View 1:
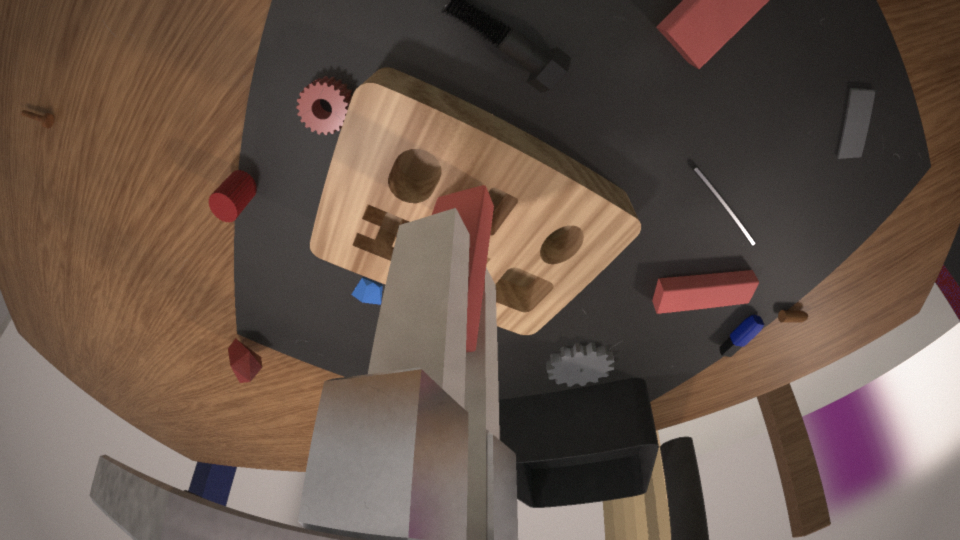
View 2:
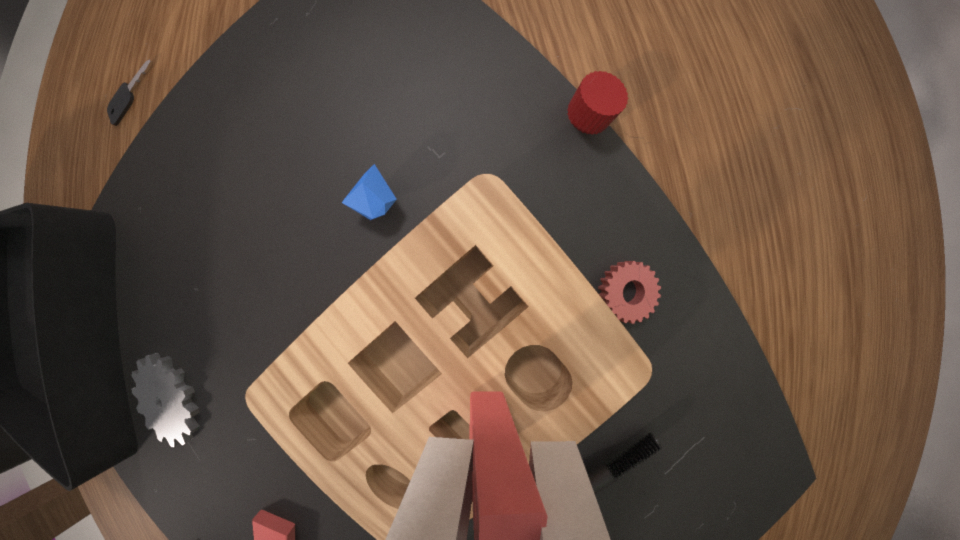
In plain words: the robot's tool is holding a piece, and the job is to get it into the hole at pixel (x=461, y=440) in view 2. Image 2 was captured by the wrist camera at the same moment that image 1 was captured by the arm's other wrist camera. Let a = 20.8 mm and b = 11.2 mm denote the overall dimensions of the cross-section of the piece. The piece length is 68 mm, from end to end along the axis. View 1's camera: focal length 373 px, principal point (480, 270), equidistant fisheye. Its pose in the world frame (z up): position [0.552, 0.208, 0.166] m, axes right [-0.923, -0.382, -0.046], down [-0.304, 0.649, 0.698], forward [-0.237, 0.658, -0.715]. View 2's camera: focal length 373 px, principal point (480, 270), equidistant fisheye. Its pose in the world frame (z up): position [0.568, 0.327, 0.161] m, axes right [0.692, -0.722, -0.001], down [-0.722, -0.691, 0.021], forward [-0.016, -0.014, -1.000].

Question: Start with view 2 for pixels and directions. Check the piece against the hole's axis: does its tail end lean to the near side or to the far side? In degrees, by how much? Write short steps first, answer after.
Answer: If it were straight, the piece would be seen about 24° from end-on
It's seen about 23° from end-on
Its tail end leans 24 - 23 = 1° to the near side, so its tip points to the far side
Answer: 1° to the near side

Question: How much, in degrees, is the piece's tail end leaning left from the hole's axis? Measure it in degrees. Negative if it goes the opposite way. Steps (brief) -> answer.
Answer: Tip at (486, 419)
50 mm back along its center line: (500, 502)
If it were straight, that would be at (489, 509)
The difference has a component of 10.6 px right
At about 4.62 px/mm, that's 10.6 / 4.62 = 2.3 mm
Its tail end leans asin(2.3 / 50) = 3° that way, so its tip points left
Answer: -3

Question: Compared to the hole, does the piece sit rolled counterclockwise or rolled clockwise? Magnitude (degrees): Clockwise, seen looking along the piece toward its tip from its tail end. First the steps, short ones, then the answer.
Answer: Across its tip, its midline runs from (469, 419) to (502, 419)
Matched to the hole, that would run from (473, 429) to (498, 409)
So it's rolled about 42° clockwise
Answer: 42° clockwise

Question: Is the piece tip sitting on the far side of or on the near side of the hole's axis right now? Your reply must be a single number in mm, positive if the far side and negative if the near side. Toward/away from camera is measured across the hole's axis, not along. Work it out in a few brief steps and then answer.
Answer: View 2: tip at (486, 419), hole at (461, 440)
View 1: tip at (465, 202), hole at (492, 212)
Let g be the gap along the axis, d the offset away from view 2's camera, and s the offset to the right in view 2
s ≈ 8.3 mm
In view 2 it looks -7.8 mm out along the axis: 0.46 g + 0.89 d - 0.06 s = -7.8
In view 1 it looks -3.6 mm out along the axis: 0.58 g - 0.27 d - 0.77 s = -3.6
Solving: g = 0.8 mm, d = -8.6 mm
Answer: -8.6

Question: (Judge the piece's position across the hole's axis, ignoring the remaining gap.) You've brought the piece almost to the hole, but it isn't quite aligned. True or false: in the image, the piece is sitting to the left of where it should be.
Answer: False

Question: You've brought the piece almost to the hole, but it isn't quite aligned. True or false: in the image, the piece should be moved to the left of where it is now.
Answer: True
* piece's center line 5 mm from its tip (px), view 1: (463, 209)
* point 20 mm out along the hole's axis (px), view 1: (491, 244)
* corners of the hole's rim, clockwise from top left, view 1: (492, 186), (519, 199), (492, 236), (466, 225)
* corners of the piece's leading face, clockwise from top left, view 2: (470, 391), (503, 391), (501, 446), (469, 446)
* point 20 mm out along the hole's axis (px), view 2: (458, 469)
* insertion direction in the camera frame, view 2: [0.00, -0.02, 1.00]
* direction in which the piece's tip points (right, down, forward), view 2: [-0.05, 0.01, 1.00]
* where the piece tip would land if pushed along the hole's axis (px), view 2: (486, 419)
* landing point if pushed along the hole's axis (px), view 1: (465, 201)
